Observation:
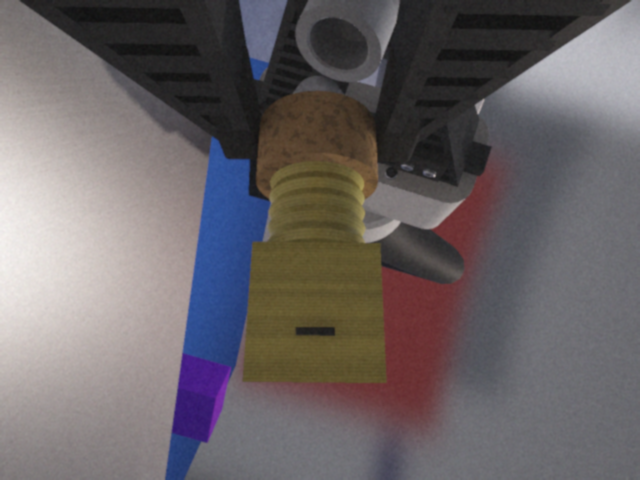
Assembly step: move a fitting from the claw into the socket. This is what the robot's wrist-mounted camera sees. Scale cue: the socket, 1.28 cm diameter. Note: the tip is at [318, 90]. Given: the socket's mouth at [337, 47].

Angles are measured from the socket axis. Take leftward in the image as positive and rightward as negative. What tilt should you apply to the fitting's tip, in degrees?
-18.4°
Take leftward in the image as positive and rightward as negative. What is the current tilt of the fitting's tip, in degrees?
18.4°
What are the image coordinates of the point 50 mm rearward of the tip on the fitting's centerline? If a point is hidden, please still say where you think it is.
[314, 353]
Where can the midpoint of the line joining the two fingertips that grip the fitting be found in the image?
[317, 142]
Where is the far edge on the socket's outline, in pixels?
[328, 67]
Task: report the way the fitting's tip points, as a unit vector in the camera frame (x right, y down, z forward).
[0.01, -0.94, 0.34]
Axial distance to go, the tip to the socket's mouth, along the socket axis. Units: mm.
11.9 mm
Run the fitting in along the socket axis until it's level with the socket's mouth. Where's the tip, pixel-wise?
[337, 46]
